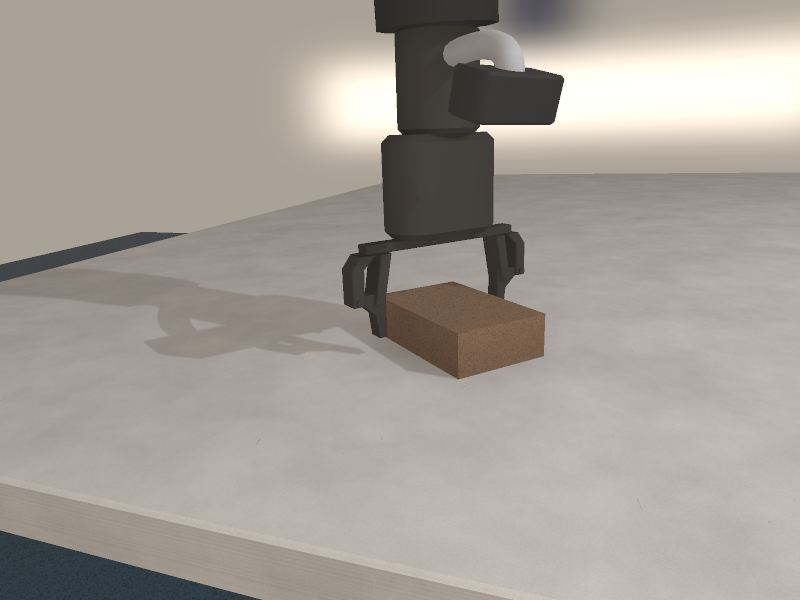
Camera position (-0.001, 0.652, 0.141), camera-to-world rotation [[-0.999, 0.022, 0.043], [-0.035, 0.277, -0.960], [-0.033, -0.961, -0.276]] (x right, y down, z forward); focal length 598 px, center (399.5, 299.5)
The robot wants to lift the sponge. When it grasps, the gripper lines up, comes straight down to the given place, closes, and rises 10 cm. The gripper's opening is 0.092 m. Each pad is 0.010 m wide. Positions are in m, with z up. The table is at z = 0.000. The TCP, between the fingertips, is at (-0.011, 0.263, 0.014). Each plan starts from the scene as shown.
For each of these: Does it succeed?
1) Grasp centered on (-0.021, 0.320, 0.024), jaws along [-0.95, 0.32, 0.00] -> No
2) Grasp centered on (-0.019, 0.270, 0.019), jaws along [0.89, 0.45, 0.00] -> Yes
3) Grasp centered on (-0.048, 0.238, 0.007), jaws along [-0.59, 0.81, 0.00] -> No
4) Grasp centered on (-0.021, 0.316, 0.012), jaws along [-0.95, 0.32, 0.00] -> No
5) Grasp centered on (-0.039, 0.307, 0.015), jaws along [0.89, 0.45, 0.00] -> Yes
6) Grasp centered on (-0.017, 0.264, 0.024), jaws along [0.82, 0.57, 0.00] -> Yes
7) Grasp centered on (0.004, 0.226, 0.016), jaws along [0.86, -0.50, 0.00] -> No
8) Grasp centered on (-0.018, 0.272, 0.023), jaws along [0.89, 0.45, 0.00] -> Yes
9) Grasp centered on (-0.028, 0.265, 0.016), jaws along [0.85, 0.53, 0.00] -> Yes
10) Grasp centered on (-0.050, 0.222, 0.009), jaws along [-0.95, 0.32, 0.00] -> No
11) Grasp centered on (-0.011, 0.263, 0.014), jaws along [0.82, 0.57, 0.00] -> Yes
